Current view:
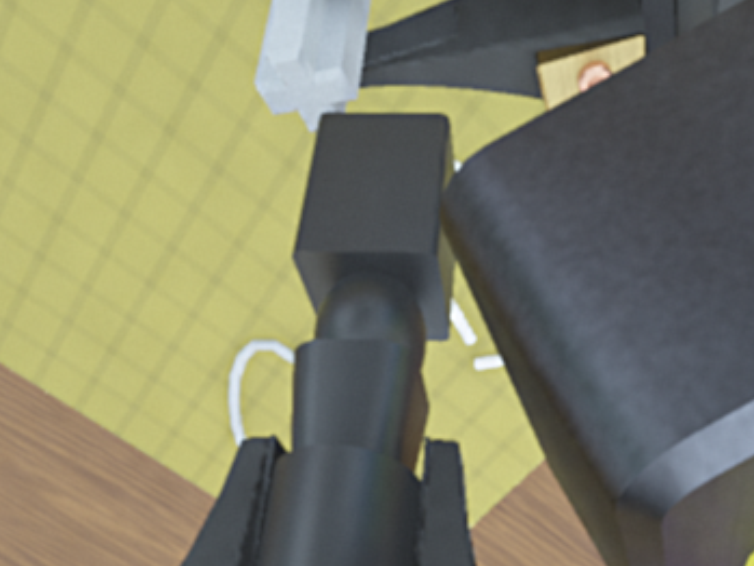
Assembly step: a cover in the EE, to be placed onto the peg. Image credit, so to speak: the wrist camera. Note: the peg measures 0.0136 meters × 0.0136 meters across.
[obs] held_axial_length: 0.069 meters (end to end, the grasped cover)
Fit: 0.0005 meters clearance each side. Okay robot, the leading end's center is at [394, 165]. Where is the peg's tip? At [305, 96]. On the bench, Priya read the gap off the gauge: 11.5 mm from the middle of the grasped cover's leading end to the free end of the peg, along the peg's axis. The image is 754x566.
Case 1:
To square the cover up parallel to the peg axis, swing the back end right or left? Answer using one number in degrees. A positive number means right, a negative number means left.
1

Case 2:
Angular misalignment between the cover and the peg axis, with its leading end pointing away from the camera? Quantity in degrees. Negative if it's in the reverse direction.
3

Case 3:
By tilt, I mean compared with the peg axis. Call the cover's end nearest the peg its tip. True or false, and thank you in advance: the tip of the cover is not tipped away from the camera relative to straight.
False

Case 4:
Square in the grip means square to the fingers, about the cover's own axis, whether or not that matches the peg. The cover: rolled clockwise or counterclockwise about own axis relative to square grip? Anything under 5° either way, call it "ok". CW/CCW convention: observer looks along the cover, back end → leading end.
ok

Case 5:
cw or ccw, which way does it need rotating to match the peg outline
ccw

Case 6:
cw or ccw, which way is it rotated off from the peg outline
cw
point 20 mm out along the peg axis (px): [286, 202]
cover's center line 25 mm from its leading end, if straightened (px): [378, 311]
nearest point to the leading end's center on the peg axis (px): [294, 156]
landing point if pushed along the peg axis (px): [400, 106]
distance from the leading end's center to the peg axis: 13.9 mm
